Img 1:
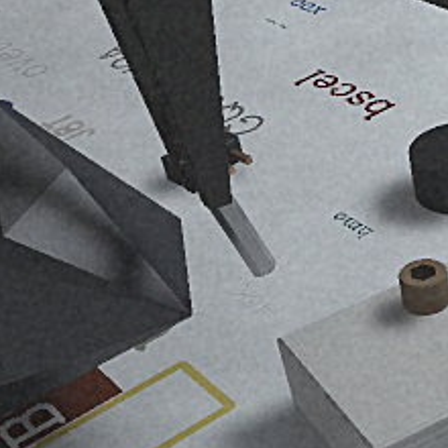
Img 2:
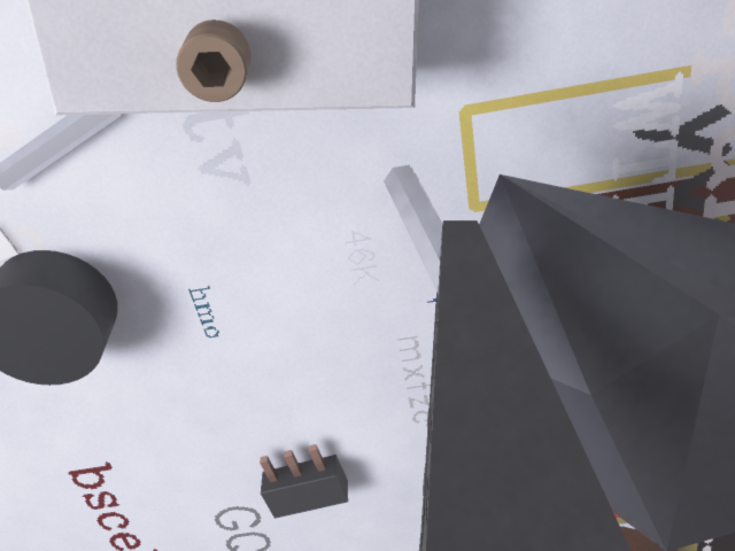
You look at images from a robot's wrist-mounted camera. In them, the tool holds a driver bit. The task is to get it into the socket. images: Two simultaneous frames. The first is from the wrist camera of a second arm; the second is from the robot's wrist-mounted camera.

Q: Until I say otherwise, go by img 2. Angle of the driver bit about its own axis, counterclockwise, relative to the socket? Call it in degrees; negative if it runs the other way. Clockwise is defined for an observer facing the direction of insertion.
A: 0

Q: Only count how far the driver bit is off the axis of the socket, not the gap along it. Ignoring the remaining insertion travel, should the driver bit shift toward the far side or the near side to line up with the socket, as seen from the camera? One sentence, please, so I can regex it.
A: It should shift toward the near side.

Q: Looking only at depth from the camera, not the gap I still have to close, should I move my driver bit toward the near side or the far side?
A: Toward the near side.

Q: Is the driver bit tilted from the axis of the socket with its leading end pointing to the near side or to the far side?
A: near side

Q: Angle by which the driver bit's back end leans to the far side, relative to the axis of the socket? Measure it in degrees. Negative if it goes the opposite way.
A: 11

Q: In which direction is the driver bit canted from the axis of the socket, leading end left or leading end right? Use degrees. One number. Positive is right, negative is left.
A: -15

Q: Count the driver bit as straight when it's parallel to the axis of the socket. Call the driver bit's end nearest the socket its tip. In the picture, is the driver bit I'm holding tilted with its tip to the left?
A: Yes
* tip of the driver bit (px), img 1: (266, 270)
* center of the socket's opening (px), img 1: (422, 272)
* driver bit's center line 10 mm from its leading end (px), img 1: (245, 238)
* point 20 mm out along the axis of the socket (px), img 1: (412, 204)
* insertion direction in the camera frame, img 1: [0.11, 0.74, 0.66]
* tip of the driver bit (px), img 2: (399, 176)
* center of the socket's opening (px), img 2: (211, 69)
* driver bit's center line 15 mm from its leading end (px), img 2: (426, 229)
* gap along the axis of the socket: 6 mm
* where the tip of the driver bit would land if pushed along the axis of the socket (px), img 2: (397, 163)
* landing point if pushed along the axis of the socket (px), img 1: (271, 288)

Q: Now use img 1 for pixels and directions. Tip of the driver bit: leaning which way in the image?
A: Right
